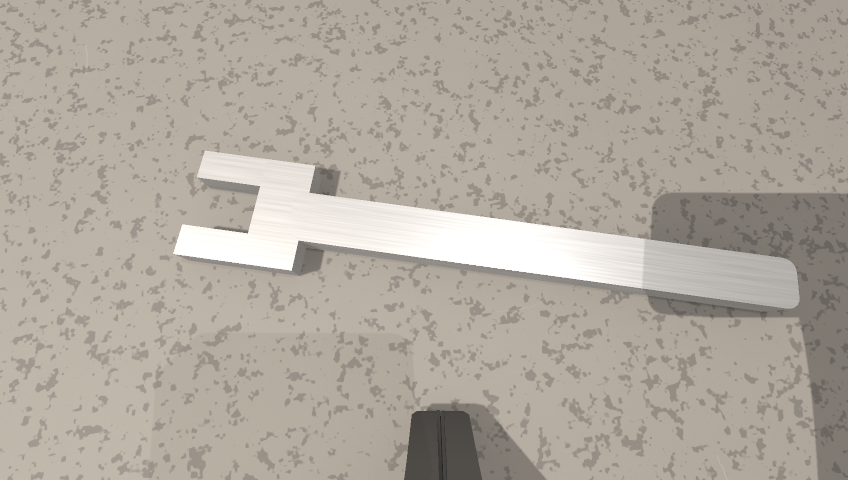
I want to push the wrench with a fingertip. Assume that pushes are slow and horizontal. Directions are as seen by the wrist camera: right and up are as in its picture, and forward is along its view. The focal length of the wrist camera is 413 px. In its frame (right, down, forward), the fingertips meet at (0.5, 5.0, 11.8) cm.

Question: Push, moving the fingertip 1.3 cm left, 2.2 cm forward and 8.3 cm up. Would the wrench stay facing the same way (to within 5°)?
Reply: No

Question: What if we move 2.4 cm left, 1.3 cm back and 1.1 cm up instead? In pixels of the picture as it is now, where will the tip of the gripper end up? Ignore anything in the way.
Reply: (346, 394)
